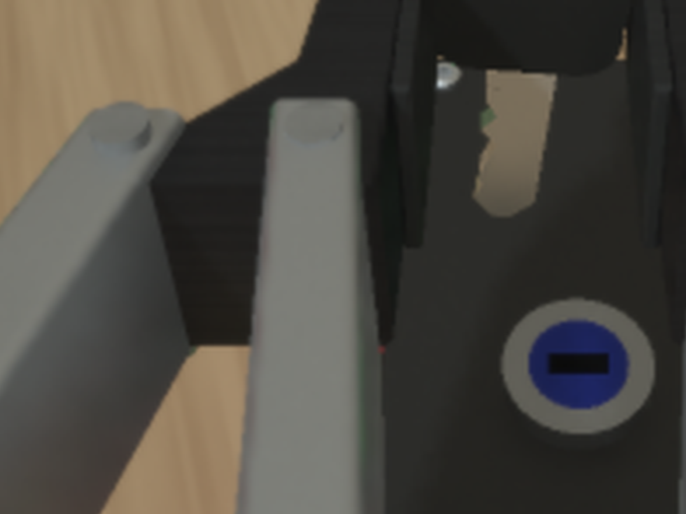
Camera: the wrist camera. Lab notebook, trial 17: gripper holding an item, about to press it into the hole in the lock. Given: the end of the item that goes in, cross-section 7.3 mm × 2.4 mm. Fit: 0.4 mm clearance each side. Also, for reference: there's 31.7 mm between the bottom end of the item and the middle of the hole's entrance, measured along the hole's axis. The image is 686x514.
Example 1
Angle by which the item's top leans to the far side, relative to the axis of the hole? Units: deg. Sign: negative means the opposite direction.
-4
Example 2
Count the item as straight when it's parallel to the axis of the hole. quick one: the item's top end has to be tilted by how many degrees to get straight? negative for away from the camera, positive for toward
-4°
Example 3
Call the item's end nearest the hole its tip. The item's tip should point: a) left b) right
b
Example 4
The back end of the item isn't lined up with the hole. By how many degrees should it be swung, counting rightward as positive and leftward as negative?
-6°
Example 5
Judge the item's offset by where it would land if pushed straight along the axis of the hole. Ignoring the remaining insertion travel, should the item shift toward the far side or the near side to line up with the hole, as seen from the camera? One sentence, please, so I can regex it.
It should shift toward the far side.
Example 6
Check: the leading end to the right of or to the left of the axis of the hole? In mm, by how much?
9.7 mm left
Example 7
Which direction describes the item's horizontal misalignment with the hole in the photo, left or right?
Left
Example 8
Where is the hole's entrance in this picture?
(578, 363)
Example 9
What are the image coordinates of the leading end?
(500, 207)
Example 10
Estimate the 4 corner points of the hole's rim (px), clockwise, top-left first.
(547, 352), (608, 352), (609, 373), (547, 373)
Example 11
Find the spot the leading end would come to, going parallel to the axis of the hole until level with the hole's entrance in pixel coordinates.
(503, 370)
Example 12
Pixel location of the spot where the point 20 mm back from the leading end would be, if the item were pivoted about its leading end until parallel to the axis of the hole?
(497, 82)
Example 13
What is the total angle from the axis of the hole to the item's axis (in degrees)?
7
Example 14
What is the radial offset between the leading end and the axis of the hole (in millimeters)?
9.8
